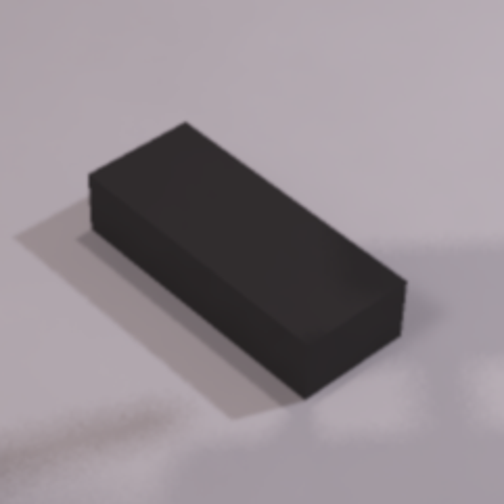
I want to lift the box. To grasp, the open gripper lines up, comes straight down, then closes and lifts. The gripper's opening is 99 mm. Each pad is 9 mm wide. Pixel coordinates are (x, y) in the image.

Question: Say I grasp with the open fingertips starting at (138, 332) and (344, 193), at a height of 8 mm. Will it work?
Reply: Yes
